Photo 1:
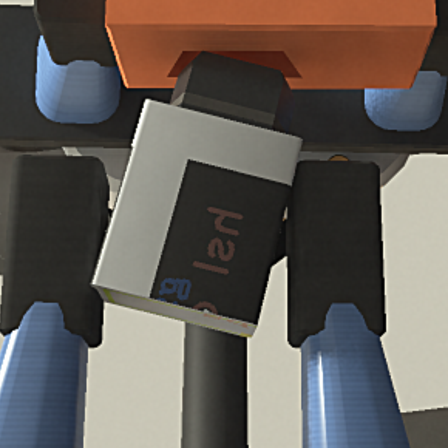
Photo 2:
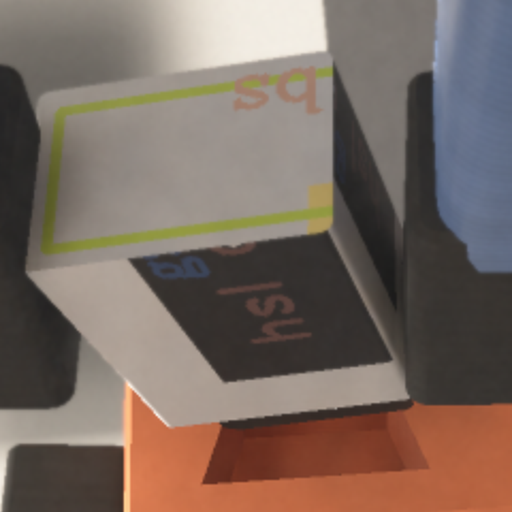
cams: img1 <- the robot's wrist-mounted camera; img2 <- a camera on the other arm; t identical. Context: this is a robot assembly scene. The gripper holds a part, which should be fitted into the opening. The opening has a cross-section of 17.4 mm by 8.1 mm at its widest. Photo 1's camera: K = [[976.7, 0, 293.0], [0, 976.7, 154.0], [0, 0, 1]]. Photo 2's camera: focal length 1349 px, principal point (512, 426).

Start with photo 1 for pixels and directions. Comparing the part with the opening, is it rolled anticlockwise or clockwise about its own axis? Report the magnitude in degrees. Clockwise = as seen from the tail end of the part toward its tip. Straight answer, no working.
3° clockwise
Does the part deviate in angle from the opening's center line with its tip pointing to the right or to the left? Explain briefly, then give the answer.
Tip at (240, 69)
30 mm back along its center line: (175, 311)
If it were straight, that would be at (239, 318)
The difference has a component of 64.4 px to the left
At about 9.03 px/mm, that's 64.4 / 9.03 = 7.1 mm
Its tail end leans asin(7.1 / 30) = 14° that way, so its tip points to the right
=> Right
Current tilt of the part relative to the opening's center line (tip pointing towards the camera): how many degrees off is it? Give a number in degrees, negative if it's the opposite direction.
1
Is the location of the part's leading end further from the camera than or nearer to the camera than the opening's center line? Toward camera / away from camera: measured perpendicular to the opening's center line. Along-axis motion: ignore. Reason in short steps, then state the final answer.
Photo 1: tip at (240, 69), opening at (234, 64)
Photo 2: tip at (323, 387), opening at (314, 429)
Let g be the gap along the axis, d the offset away from photo 1's camera, and s the offset to the right in photo 1
s ≈ 0.8 mm
In photo 1 it looks 0.5 mm out along the axis: 0.91 g + 0.41 d = 0.5
In photo 2 it looks 3.2 mm out along the axis: 0.45 g - 0.89 d - 0.05 s = 3.2
Solving: g = 1.8 mm, d = -2.7 mm
=> Nearer
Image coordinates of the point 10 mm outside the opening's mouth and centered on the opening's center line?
(233, 140)
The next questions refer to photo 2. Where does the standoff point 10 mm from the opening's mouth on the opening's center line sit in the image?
(308, 366)
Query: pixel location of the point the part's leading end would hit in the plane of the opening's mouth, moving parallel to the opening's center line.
(324, 398)
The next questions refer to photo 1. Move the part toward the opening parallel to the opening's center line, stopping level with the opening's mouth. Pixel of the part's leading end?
(240, 55)
